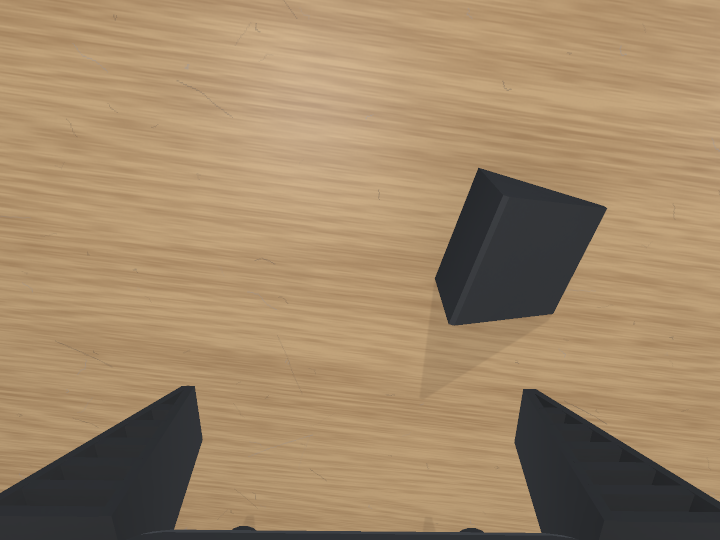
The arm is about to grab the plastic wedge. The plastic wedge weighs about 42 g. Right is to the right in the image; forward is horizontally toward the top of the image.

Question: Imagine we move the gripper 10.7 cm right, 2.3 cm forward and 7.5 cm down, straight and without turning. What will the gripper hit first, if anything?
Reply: The plastic wedge

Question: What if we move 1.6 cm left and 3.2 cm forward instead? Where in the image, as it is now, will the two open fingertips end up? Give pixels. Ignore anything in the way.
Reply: [108, 297] and [464, 300]

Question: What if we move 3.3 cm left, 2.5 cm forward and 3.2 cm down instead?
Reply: [106, 268] and [383, 270]

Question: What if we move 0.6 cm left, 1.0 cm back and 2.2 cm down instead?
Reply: [203, 390] and [472, 393]

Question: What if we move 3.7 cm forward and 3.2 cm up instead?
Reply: [112, 363] and [602, 368]

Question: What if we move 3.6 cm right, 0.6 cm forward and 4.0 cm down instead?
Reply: [348, 312] and [601, 314]

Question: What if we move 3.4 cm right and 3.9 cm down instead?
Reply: [342, 332] and [593, 334]

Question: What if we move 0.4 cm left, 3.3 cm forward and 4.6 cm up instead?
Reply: [47, 445] and [614, 450]

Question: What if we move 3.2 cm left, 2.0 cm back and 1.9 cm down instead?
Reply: [119, 423] and [385, 426]
